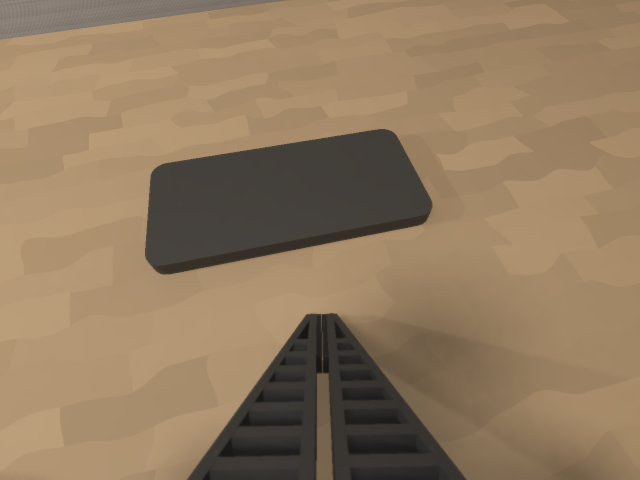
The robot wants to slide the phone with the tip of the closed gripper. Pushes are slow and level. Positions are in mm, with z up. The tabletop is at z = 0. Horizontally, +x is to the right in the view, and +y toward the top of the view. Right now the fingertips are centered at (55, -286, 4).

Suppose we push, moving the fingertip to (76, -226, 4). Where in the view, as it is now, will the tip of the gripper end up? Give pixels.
(362, 205)

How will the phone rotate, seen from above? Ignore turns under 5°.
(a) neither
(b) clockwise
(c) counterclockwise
c
